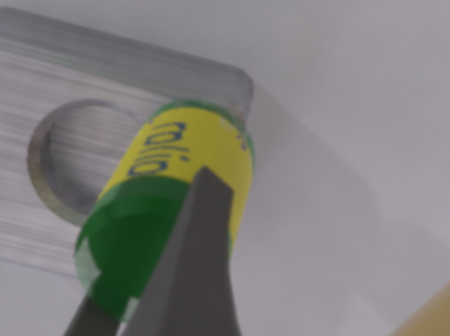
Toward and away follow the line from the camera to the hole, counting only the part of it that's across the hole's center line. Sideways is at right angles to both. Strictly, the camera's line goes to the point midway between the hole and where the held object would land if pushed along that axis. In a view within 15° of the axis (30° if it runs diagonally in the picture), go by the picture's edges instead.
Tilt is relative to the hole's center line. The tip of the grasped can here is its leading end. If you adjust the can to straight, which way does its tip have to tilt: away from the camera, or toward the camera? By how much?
Away from the camera, 3 degrees
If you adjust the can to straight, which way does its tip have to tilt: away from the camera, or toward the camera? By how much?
Away from the camera, 3 degrees
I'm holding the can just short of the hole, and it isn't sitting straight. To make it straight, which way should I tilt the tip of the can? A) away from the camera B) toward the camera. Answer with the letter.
A
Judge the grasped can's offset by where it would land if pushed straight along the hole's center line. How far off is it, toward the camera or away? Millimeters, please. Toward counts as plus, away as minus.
+15.1 mm
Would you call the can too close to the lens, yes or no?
Yes
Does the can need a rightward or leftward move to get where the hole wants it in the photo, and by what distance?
Leftward, 15.1 mm
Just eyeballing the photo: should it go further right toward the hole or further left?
It should go further left.
